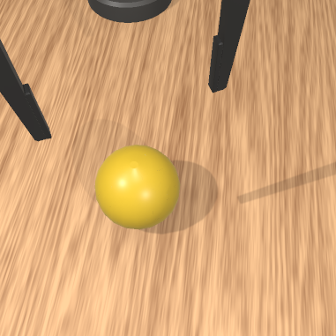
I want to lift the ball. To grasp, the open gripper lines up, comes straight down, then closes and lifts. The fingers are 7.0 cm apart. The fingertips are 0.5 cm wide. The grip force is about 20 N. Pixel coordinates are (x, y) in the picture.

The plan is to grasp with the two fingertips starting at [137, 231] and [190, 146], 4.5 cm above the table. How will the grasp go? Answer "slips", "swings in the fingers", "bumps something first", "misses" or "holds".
slips
